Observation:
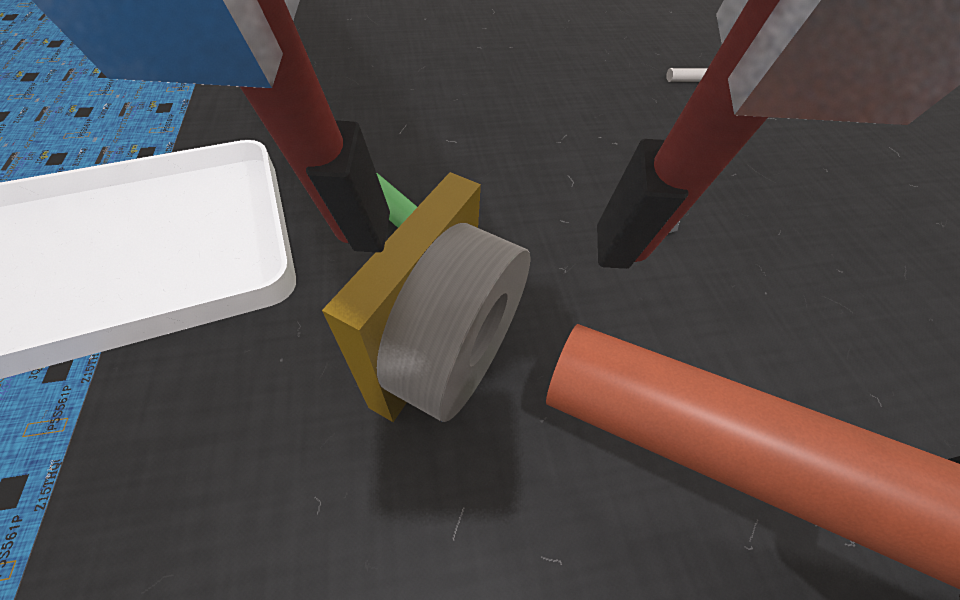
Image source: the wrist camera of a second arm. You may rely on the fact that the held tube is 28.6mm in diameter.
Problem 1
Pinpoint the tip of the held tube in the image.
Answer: (563, 364)
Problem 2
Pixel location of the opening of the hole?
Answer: (489, 329)
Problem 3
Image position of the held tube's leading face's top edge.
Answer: (578, 324)
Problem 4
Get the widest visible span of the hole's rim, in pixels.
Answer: 81 px
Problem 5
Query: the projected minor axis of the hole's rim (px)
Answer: 15 px
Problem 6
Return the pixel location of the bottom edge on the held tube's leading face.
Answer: (547, 404)
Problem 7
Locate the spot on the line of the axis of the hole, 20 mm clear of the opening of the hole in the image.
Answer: (540, 354)
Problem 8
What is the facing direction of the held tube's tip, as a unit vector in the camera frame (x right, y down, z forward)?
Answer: [-0.88, -0.33, 0.35]
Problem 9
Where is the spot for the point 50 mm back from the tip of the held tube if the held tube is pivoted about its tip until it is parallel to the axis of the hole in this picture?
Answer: (714, 438)
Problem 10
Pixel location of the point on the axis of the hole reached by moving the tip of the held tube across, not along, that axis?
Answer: (562, 365)
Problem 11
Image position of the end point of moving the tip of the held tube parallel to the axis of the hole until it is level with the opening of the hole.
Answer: (488, 327)
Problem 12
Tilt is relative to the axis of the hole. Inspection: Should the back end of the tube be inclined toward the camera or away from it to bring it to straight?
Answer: The back end should be inclined 6.9° away from the camera.
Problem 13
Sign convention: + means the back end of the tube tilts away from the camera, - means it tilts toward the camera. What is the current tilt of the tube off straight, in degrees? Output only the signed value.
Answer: -6.9
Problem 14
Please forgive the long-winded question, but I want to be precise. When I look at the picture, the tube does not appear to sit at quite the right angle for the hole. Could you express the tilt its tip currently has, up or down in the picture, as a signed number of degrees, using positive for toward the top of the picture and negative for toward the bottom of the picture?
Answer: -4.1°
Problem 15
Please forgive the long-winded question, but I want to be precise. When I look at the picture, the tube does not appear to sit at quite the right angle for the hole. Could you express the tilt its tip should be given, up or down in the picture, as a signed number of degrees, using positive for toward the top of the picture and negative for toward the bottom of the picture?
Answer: +4.1°
